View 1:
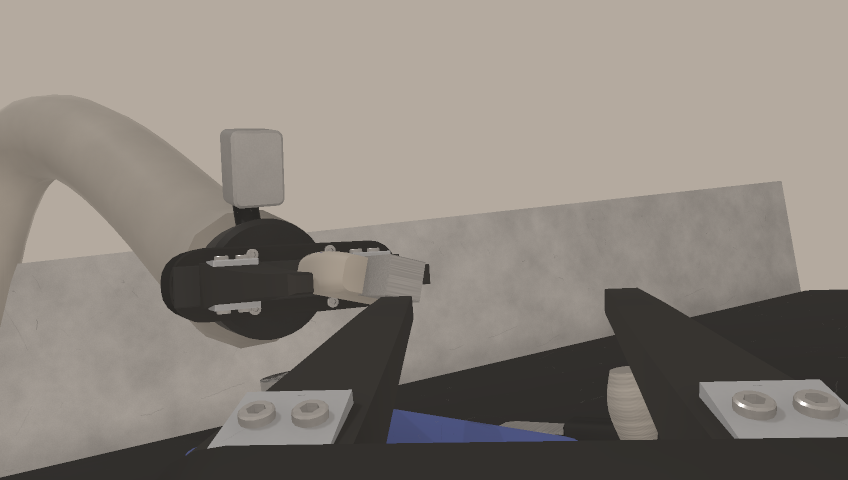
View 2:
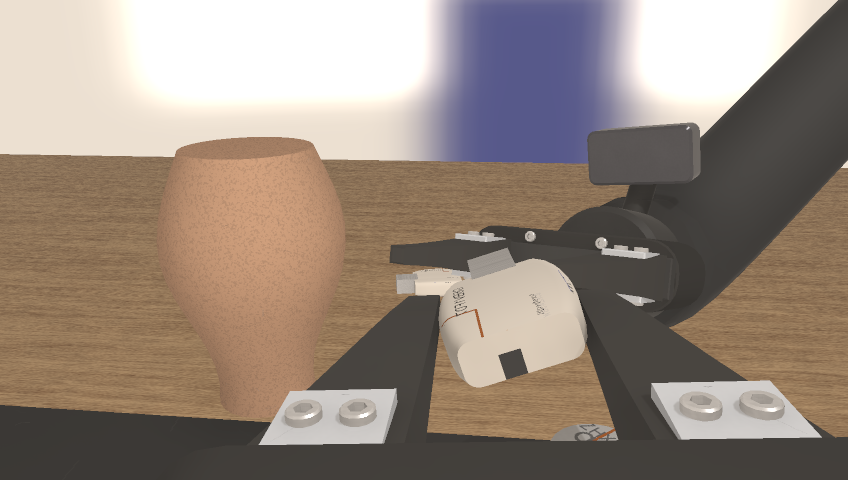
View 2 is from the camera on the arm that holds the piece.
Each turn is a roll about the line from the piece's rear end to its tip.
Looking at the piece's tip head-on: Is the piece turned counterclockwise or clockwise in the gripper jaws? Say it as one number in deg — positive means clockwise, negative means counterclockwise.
14
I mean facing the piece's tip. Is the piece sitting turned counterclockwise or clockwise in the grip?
Clockwise
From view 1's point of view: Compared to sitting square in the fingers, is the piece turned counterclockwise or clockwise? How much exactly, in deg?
Clockwise, 14 deg
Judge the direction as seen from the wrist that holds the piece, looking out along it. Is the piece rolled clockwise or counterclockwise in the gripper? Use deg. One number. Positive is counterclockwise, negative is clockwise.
14
